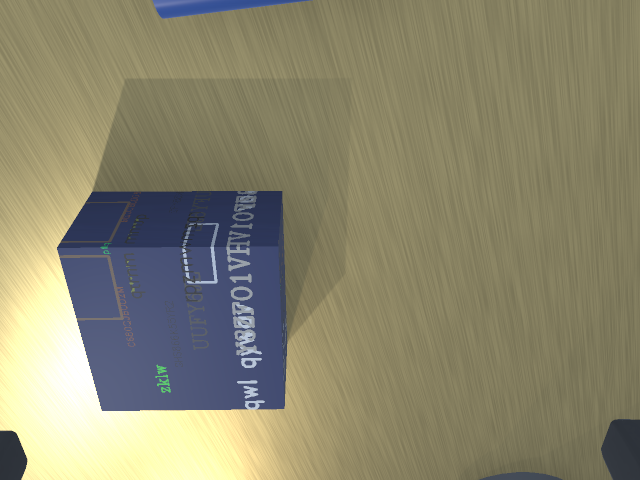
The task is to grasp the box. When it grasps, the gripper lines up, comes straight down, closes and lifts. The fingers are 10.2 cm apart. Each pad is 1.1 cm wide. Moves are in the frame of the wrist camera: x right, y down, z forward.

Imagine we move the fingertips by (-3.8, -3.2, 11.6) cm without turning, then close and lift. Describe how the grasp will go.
It's held firmly, and lifts cleanly.
